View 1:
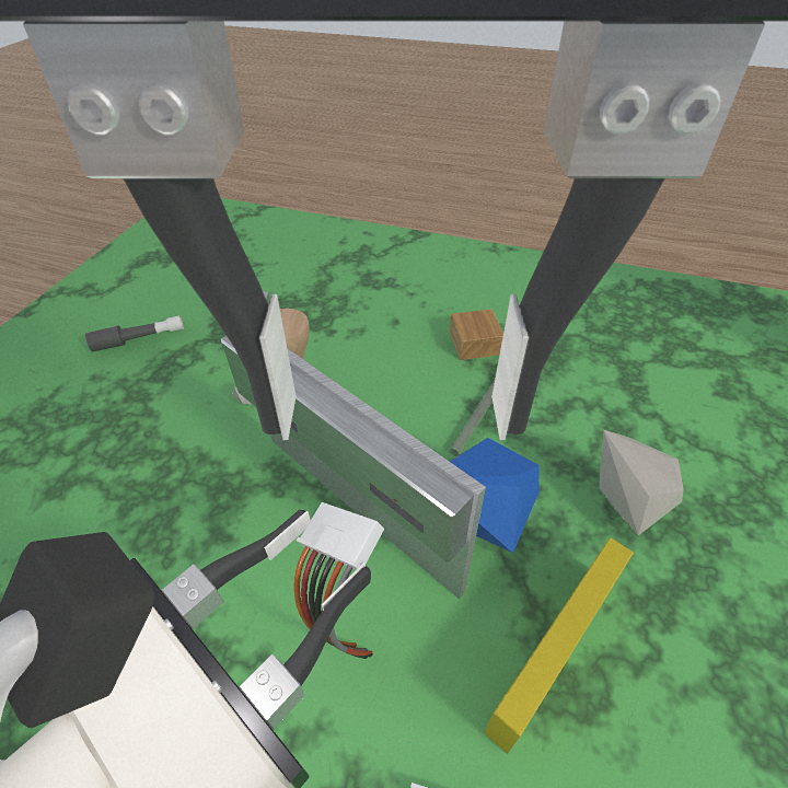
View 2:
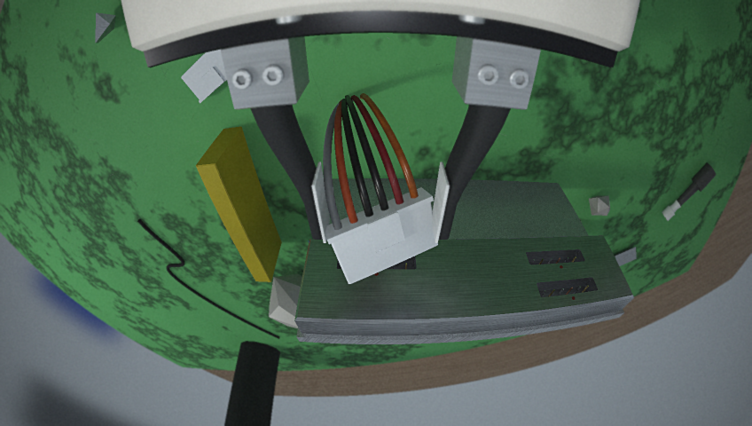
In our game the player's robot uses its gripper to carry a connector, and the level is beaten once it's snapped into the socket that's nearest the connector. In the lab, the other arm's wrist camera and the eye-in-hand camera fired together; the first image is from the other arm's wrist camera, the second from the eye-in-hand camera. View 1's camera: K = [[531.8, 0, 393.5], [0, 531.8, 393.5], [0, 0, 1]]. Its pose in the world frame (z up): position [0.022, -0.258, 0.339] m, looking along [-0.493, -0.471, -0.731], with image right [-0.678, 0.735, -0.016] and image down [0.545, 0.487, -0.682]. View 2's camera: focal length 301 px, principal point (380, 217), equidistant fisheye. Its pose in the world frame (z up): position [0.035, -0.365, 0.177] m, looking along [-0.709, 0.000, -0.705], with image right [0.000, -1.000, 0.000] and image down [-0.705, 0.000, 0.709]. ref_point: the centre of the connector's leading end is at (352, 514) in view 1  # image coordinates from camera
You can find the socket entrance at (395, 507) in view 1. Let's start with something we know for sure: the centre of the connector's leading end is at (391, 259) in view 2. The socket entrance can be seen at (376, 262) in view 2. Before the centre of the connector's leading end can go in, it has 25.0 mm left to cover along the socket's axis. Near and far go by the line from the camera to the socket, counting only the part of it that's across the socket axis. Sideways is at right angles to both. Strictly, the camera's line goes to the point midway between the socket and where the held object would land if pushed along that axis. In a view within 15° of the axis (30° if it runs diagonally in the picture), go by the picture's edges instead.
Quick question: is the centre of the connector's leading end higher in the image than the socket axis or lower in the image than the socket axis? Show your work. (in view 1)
Leading end at (352, 514), socket at (395, 507)
Gap along the axis ≈ 25.0 mm
Pushed straight in, it lands at (386, 483)
Its miss has a component of 24.0 px toward the top of the picture
Scale that way ≈ 1.9 px/mm
Offset = 24.0 / 1.9 = 12.6 mm
Final answer: higher
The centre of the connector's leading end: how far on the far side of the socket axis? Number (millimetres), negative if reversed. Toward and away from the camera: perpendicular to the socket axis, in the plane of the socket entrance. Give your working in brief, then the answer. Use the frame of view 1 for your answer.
View 1: leading end at (352, 514), socket at (395, 507)
View 2: leading end at (391, 259), socket at (376, 262)
Let g be the gap along the axis, d the offset away from view 1's camera, and s the offset downward in view 1
s ≈ -12.6 mm
In view 1 it looks 18.3 mm out along the axis: 0.93 g + 0.37 d + 0.01 s = 18.3
In view 2 it looks 1.0 mm out along the axis: 0.59 g + 0.73 d + 0.34 s = 1.0
Solving: g = 25.0 mm, d = -12.9 mm
Final answer: -12.9
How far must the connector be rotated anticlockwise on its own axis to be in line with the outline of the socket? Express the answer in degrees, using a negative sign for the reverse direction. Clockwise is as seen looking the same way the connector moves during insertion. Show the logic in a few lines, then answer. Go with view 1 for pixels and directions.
Across its leading end, its midline runs from (325, 505) to (381, 524)
Matched to the socket, that would run from (319, 499) to (386, 531)
So it's rolled about 22° anticlockwise
Final answer: -22
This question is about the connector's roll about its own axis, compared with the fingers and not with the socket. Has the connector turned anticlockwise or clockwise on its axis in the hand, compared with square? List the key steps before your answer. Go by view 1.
Across its leading end, its midline runs from (325, 505) to (381, 524)
Square in the fingers, that would run from (320, 499) to (385, 530)
So it's rolled about 21° anticlockwise
Final answer: anticlockwise
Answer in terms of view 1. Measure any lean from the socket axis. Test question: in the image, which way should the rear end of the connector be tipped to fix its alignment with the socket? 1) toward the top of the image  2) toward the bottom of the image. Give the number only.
1
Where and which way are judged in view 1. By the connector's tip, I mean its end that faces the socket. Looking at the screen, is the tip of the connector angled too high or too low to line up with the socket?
Too high
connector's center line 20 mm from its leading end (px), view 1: (331, 550)
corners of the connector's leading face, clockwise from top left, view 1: (321, 501), (376, 520), (385, 529), (330, 509)
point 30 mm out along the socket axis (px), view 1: (356, 545)
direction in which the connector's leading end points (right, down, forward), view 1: [0.46, -0.78, 0.42]
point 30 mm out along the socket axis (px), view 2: (375, 220)
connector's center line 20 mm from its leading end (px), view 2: (379, 218)
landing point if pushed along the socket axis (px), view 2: (389, 291)
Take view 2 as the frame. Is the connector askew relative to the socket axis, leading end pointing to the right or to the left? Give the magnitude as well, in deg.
right, 14 deg
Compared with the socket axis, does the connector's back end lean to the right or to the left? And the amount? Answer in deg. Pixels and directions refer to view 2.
left, 14 deg
